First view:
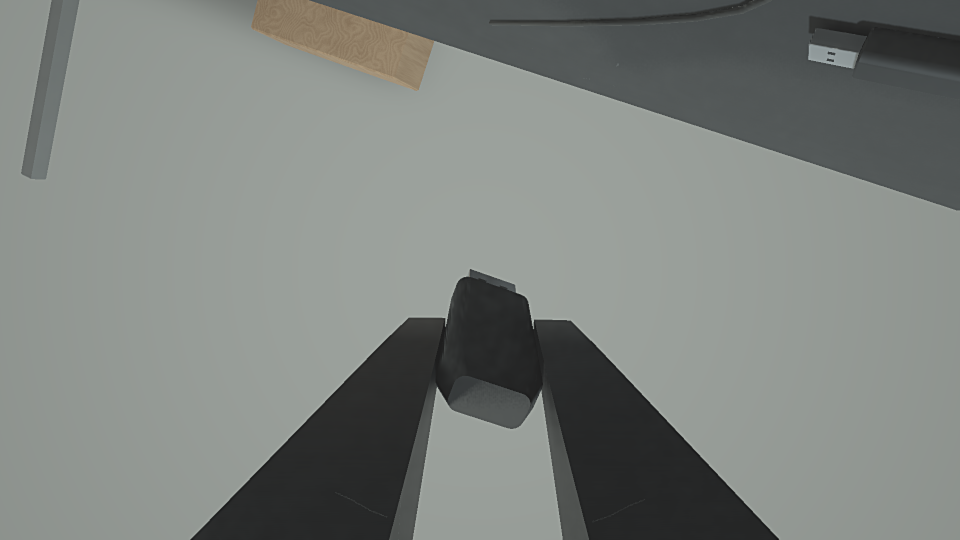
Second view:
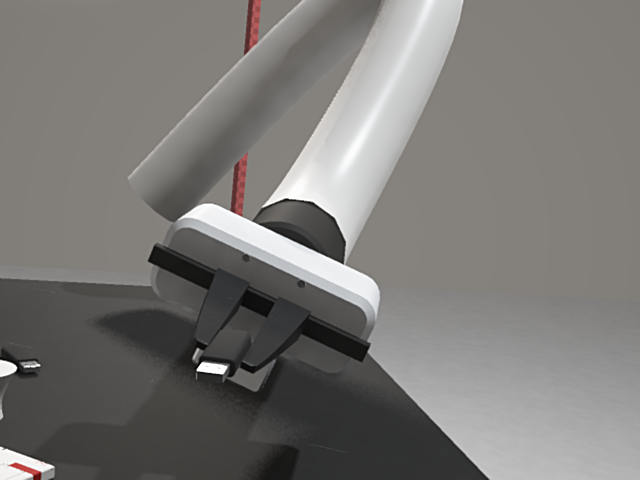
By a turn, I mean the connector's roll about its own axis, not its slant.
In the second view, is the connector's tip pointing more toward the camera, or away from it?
toward

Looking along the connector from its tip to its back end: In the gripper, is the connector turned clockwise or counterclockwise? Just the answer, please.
counterclockwise

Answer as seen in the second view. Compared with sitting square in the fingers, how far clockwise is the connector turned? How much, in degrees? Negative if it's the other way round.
-19

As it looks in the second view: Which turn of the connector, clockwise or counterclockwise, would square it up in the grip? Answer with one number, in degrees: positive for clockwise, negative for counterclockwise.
19
